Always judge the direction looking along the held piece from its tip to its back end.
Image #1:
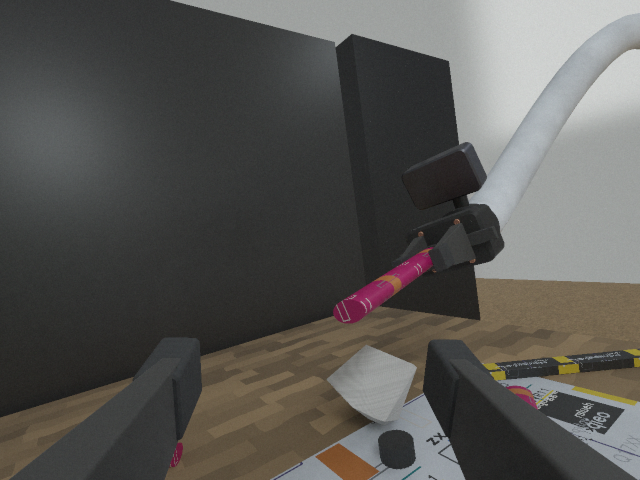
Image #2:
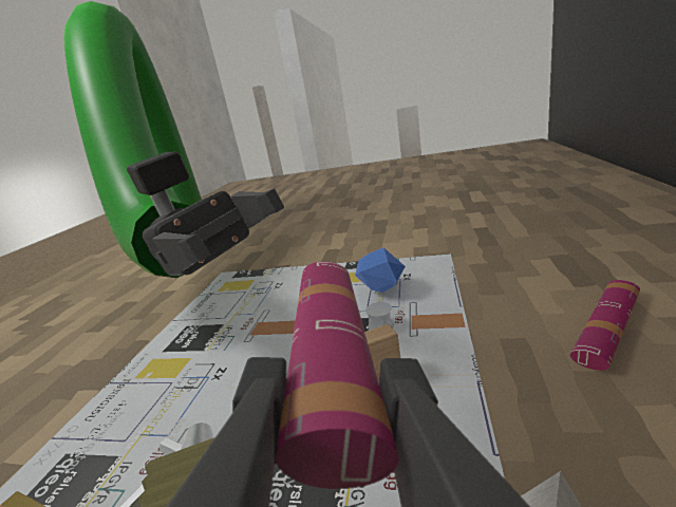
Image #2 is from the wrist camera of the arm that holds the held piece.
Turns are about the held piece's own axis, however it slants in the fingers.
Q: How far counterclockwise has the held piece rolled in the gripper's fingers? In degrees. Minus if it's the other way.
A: 3
